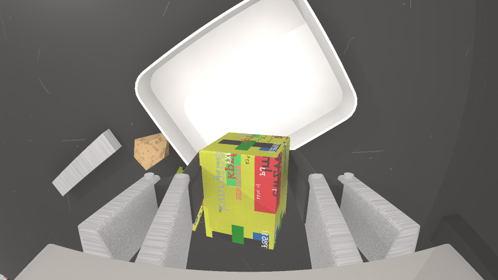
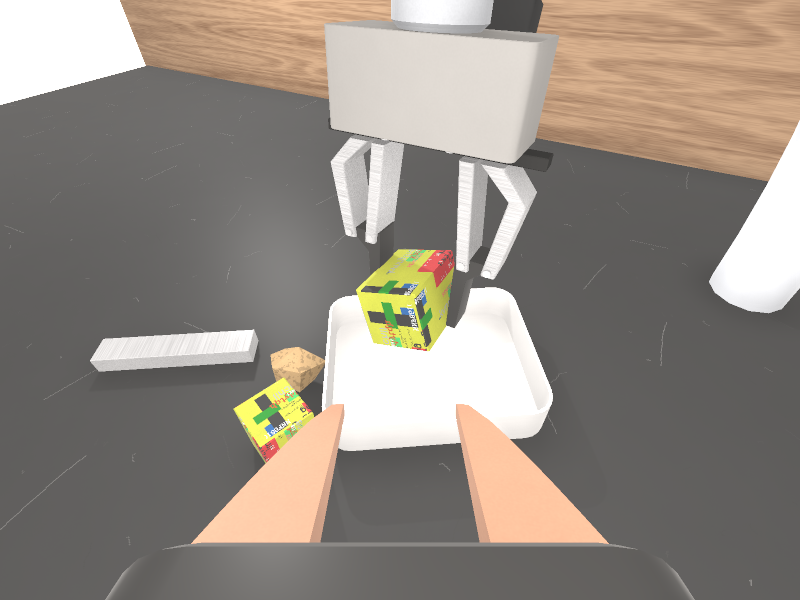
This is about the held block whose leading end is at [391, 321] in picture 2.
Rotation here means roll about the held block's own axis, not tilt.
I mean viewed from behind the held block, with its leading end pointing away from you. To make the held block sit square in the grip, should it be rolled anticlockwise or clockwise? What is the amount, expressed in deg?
17.0° anticlockwise
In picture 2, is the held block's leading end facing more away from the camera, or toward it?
Toward
